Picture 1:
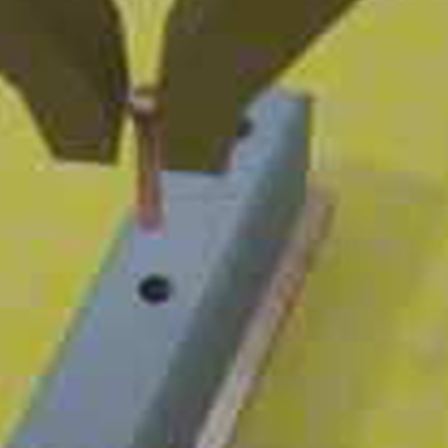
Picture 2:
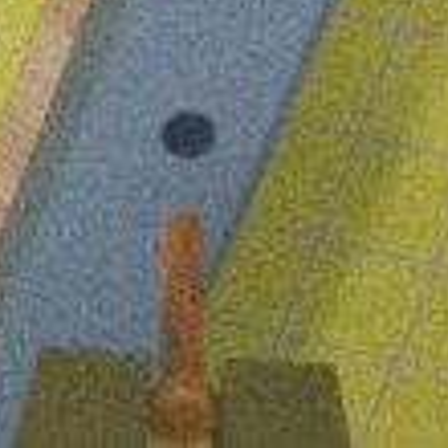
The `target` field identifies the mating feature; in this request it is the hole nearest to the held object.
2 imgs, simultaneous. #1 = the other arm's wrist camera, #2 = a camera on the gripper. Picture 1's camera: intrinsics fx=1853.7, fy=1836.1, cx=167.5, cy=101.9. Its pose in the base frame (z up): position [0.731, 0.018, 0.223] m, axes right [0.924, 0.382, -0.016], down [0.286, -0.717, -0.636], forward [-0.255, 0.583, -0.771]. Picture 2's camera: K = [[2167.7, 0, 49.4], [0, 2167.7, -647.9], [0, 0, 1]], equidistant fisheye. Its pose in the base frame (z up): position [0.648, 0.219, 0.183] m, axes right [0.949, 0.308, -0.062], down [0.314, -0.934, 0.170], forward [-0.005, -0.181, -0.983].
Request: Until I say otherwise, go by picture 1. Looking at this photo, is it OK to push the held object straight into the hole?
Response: Yes. It's lined up and straight, so push it straight in.
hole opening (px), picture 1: (155, 289)
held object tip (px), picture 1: (150, 222)
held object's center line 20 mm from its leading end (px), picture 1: (146, 117)
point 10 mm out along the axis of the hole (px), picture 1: (153, 243)
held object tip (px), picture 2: (183, 225)
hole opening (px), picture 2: (188, 135)
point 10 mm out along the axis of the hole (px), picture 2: (188, 201)
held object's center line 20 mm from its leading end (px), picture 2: (182, 387)
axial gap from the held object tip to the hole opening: 13.9 mm
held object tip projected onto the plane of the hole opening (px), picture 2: (184, 132)
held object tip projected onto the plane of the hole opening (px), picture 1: (152, 287)
